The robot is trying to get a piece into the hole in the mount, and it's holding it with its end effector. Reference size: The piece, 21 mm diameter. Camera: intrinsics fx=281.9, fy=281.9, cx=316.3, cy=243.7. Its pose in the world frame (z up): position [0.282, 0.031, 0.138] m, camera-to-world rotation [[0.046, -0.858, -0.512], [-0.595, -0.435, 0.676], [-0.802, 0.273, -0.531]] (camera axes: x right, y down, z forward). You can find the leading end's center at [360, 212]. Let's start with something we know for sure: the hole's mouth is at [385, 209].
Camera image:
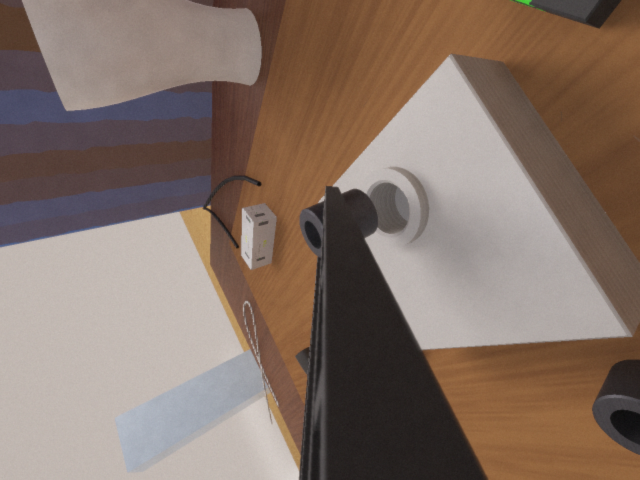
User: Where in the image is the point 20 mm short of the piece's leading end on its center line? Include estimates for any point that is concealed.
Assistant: [321, 230]
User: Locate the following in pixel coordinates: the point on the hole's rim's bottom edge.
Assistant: [392, 234]
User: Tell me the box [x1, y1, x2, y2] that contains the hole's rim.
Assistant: [366, 183, 407, 234]
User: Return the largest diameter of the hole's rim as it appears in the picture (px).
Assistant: 53 px
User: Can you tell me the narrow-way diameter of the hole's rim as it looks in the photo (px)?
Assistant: 40 px
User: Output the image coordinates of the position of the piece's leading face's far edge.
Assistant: [348, 216]
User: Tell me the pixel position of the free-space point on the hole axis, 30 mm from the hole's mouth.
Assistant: [332, 225]
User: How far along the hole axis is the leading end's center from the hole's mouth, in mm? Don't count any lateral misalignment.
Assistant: 12.4 mm
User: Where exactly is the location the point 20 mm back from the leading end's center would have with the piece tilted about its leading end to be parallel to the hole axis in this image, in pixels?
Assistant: [323, 223]
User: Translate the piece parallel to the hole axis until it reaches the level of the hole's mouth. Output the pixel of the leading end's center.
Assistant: [380, 206]
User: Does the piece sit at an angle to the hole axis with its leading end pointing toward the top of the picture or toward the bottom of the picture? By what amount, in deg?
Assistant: up, 7°
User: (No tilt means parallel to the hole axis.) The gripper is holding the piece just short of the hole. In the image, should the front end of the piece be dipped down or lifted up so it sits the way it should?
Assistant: down
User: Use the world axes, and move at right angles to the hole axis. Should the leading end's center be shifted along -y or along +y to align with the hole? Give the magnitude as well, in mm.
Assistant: -y, 3.0 mm
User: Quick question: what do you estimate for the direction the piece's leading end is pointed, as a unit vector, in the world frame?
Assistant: [0.18, -0.05, -0.98]
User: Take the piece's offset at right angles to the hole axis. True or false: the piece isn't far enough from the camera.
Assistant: False
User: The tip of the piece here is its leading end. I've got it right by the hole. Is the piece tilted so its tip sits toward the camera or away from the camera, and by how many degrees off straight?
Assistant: Tip toward the camera, 8°
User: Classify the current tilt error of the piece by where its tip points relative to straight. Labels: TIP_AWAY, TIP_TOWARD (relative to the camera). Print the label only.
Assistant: TIP_TOWARD
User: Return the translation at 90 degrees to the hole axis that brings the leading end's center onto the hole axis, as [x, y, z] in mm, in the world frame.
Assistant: [-0.3, -3.0, 0.0]
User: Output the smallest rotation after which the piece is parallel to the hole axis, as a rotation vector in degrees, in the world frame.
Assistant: [3, 10, 0]
